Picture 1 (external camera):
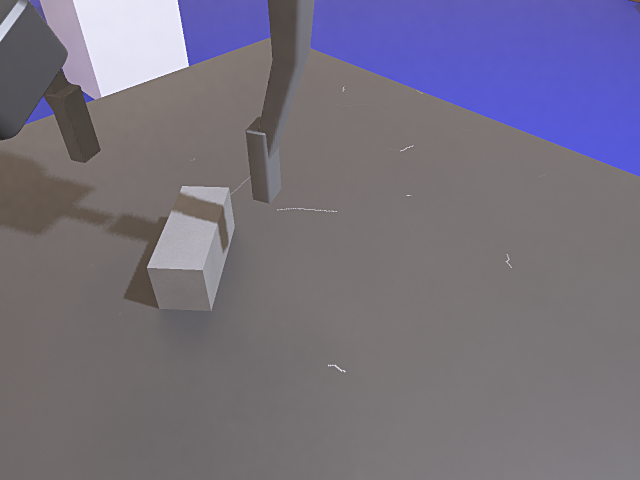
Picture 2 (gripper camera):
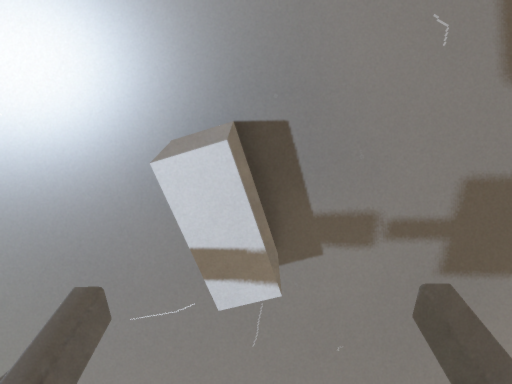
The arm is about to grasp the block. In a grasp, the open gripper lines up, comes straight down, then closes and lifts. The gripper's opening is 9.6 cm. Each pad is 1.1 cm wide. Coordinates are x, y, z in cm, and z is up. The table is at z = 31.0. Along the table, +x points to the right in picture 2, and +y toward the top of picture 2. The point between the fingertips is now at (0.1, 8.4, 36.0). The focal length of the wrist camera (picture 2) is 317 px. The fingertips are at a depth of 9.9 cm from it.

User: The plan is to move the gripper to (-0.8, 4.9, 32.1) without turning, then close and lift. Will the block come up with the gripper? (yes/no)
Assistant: no
